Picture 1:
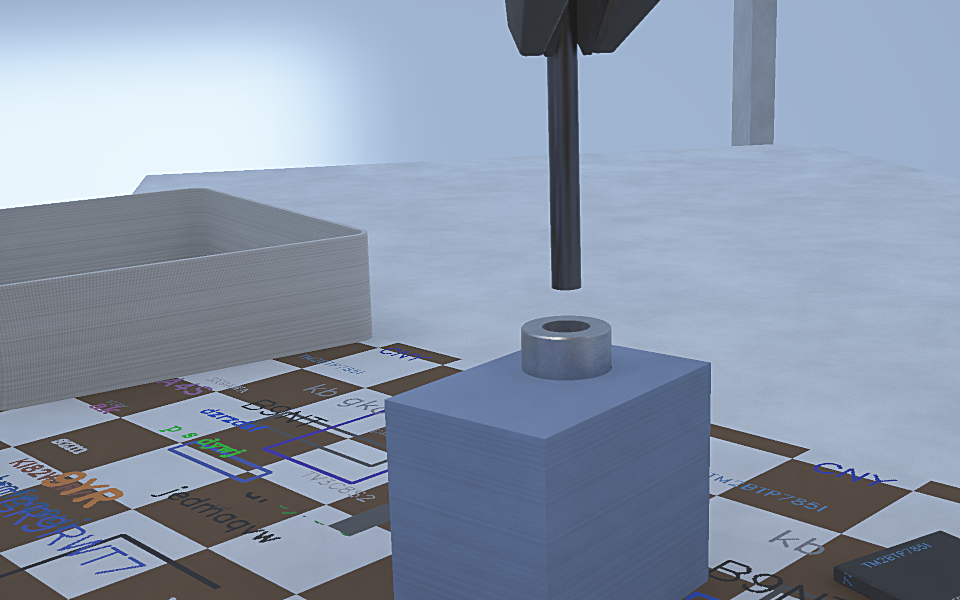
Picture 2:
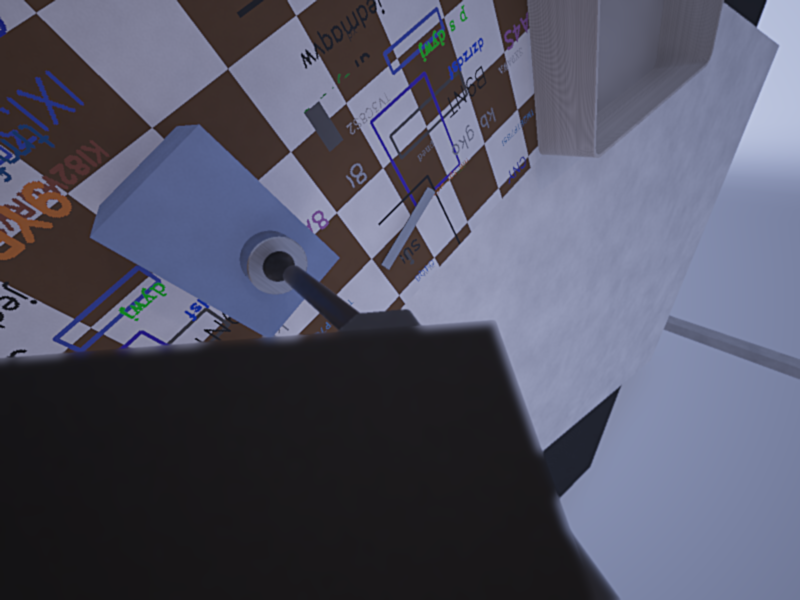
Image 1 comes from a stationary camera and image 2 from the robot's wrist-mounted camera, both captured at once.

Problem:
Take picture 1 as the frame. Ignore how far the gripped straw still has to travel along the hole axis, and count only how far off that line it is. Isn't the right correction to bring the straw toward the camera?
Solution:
Yes
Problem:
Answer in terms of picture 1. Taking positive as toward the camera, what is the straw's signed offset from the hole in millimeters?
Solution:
-1.9 mm
